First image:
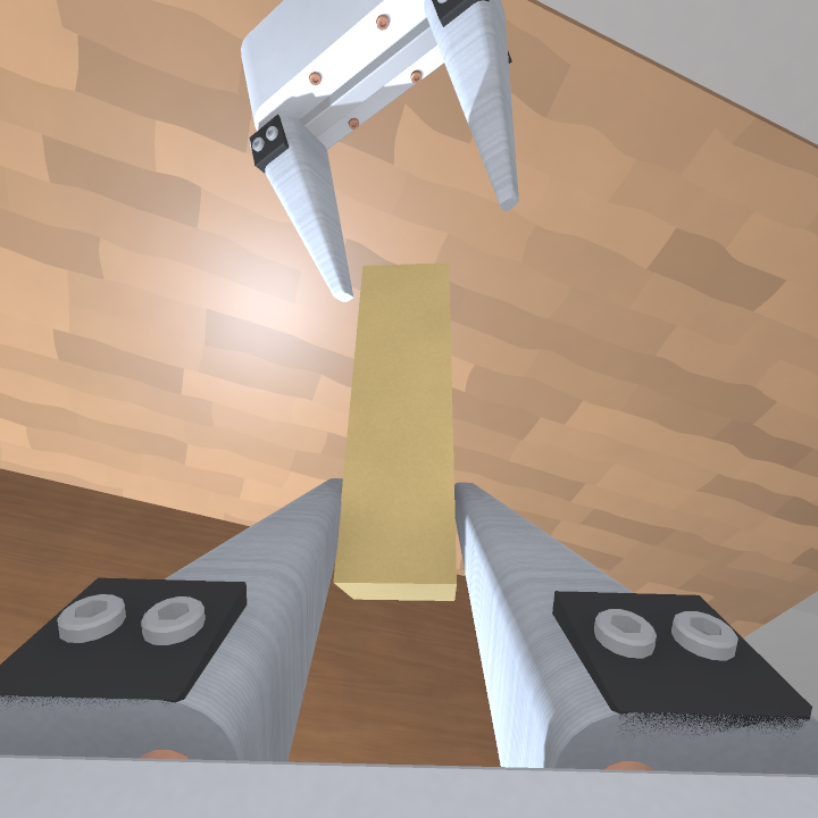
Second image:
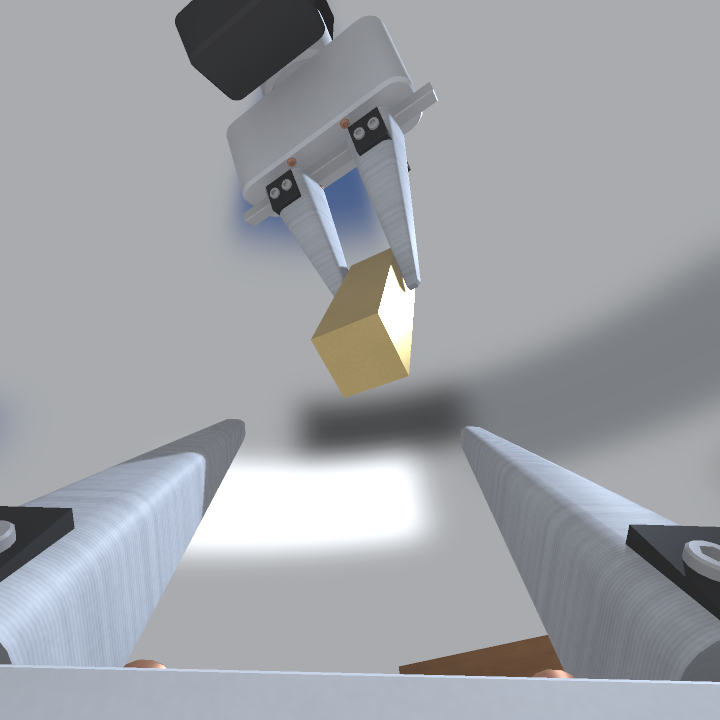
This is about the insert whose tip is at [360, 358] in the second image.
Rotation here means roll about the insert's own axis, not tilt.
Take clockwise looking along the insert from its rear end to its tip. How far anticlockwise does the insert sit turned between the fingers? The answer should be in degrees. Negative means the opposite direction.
+5
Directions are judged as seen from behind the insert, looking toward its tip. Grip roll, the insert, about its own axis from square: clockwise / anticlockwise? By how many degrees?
5 degrees anticlockwise
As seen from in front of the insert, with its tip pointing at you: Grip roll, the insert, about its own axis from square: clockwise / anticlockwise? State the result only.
clockwise
